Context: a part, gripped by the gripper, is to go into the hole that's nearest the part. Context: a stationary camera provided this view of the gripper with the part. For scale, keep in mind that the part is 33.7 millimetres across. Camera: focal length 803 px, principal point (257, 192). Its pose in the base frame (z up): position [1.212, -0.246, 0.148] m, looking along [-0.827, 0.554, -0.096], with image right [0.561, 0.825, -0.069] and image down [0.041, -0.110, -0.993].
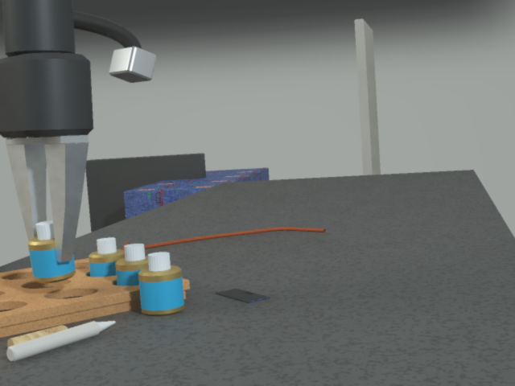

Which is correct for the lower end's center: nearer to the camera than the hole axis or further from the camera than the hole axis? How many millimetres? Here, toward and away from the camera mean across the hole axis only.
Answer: Unclear from this view: probably between 2 mm further and 19 mm further. A closer look or another angle would help.
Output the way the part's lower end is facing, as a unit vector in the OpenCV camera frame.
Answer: [0.12, 0.98, 0.17]
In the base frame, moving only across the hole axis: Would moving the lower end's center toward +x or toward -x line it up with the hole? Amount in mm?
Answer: +x, 8 mm
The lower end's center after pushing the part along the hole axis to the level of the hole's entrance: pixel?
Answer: (56, 293)
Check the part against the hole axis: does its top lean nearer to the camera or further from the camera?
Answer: nearer
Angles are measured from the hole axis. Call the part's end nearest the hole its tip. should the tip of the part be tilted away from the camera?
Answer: no
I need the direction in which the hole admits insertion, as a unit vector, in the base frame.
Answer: [0.00, 0.00, -1.00]
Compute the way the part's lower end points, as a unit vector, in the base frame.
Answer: [-0.03, 0.08, -1.00]
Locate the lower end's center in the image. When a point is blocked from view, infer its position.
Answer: (55, 277)
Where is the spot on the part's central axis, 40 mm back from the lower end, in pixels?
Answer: (47, 230)
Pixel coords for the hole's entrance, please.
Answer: (71, 292)
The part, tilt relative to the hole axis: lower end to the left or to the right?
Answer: right
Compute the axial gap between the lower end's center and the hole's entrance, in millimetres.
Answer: 13 mm
